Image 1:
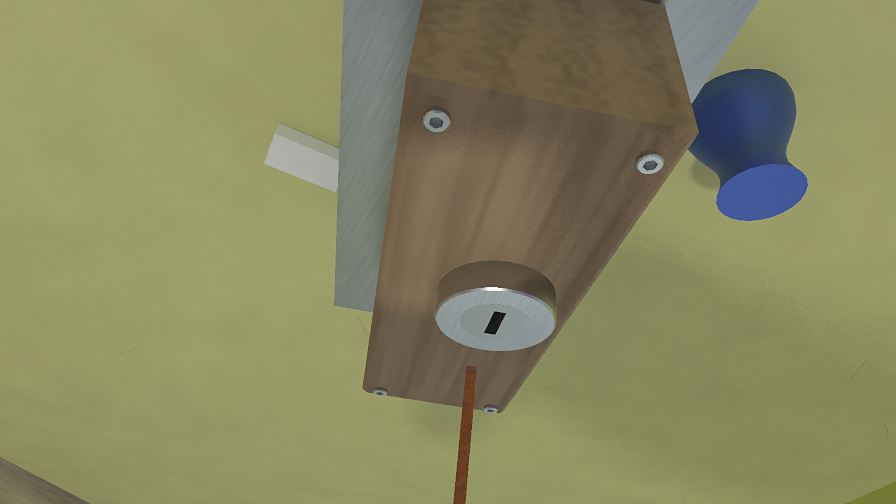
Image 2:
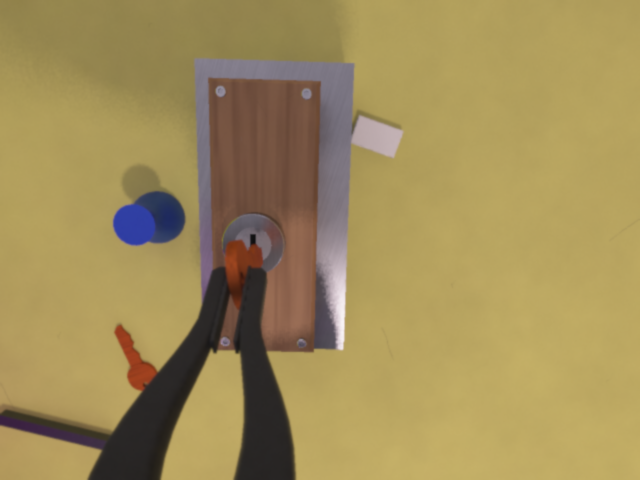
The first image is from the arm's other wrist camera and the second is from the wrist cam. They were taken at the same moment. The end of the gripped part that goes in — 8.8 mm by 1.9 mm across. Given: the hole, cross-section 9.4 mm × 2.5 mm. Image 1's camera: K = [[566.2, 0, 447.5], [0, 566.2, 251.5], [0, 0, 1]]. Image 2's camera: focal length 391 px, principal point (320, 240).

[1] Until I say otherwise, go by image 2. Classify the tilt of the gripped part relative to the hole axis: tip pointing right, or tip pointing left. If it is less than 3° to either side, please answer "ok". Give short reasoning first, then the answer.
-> Tip at (259, 251)
30 mm back along its center line: (246, 268)
If it were straight, that would be at (244, 271)
The difference has a component of 1.2 px right
At about 3.32 px/mm, that's 1.2 / 3.32 = 0.4 mm
Its back end leans asin(0.4 / 30) = 1° that way, so its tip points left
Final answer: ok
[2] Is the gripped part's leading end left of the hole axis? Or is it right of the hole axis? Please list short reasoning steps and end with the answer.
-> Tip at (259, 251), hole at (253, 245)
Gap along the axis ≈ 11.2 mm
Pushed straight in, it lands at (263, 245)
Its miss has a component of 10.4 px right
Scale that way ≈ 2.47 px/mm
Offset = 10.4 / 2.47 = 4.2 mm
Final answer: Right
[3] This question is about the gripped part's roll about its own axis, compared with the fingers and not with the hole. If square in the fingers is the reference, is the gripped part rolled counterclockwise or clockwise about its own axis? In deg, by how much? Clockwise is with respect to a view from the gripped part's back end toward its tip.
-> Counterclockwise, 11°
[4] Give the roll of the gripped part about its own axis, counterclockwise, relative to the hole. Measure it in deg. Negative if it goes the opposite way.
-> 11
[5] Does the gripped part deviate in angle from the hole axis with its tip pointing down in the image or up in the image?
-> Down
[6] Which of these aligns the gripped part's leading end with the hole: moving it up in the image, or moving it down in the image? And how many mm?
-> 0.0 mm
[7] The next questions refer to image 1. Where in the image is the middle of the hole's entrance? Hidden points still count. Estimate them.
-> (494, 323)
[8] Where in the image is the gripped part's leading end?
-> (471, 369)
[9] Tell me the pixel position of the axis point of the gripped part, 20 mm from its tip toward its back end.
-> (462, 474)
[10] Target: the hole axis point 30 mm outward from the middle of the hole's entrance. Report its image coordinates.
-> (488, 469)
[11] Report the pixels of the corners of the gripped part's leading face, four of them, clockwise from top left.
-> (466, 365), (476, 366), (476, 372), (466, 371)
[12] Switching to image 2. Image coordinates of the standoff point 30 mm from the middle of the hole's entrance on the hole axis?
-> (238, 262)
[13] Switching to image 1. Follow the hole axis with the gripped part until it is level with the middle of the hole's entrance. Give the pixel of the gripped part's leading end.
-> (475, 320)
